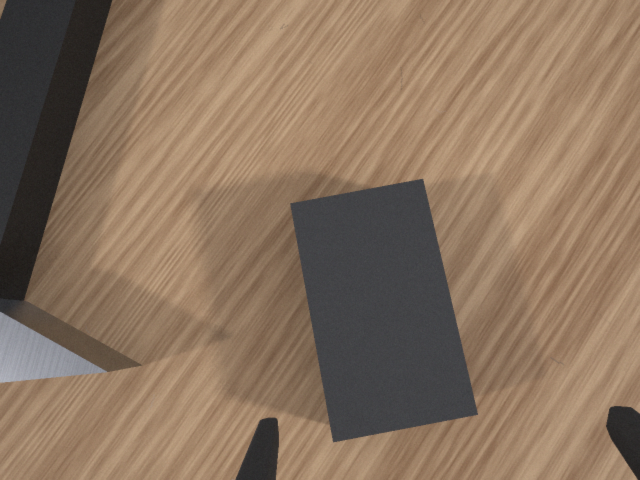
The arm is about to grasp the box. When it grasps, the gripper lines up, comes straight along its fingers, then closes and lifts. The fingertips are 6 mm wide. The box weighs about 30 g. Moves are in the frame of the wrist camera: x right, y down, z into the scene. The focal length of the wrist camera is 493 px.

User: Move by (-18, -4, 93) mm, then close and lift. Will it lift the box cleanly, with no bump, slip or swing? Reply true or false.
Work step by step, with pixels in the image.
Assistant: Open fingertips: (251, 320) and (411, 314)
Their height above the table: 20 mm
Way in: a finger hits the box at (421, 334).
Answer: false

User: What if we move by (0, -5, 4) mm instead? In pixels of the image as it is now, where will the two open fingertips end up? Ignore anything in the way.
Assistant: (280, 393) and (595, 383)

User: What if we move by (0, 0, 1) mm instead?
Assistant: (279, 426) and (603, 415)

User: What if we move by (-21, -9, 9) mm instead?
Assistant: (174, 366) and (473, 355)
